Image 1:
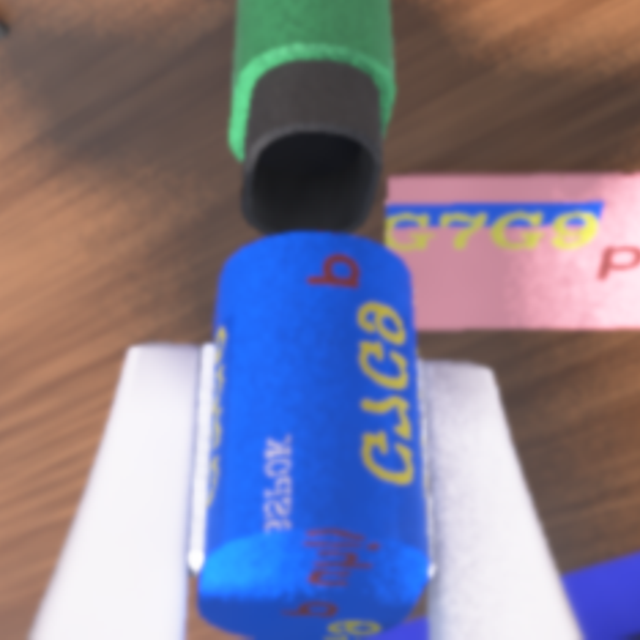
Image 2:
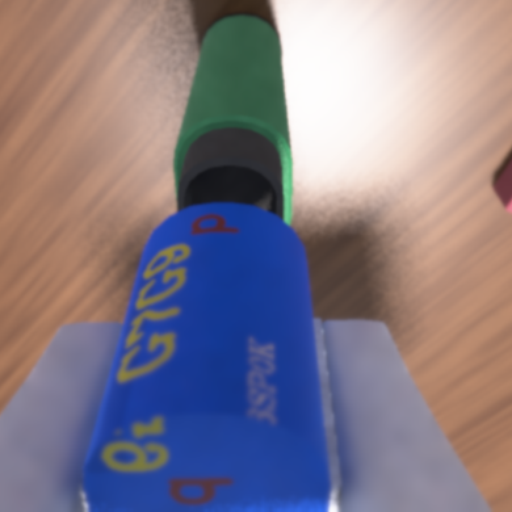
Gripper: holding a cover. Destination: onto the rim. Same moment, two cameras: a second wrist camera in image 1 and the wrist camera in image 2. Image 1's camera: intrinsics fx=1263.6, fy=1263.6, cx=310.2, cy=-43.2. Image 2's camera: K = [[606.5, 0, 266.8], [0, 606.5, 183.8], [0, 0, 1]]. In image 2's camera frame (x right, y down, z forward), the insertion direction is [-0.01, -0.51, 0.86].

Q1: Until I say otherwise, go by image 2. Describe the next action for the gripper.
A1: It's lined up and straight, so push it straight on.
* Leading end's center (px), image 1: (310, 303)
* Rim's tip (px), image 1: (310, 186)
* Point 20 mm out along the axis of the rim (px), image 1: (310, 365)
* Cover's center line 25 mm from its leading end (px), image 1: (310, 576)
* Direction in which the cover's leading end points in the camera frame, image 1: [0.00, -0.70, 0.72]
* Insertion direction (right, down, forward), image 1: [0.00, -0.70, 0.72]
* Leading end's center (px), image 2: (226, 294)
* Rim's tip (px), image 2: (231, 226)
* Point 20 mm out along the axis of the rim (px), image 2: (223, 335)
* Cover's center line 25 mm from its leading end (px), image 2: (211, 508)
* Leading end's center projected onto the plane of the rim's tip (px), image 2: (231, 226)
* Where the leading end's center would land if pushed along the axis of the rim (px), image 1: (310, 186)
